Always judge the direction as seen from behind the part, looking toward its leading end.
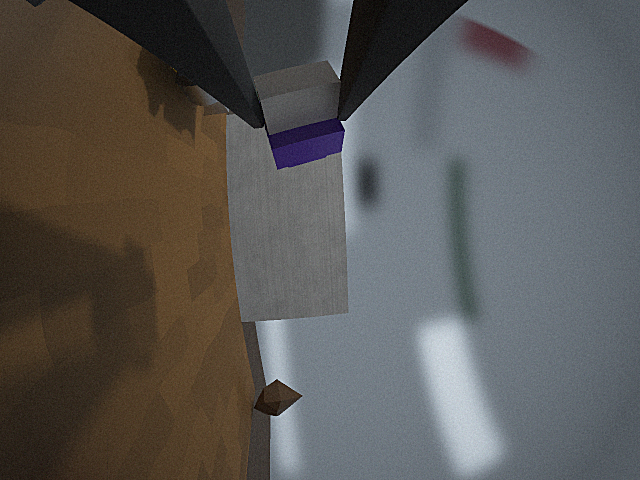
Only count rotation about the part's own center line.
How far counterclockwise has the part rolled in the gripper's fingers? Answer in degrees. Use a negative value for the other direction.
+13
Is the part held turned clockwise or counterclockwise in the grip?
Counterclockwise
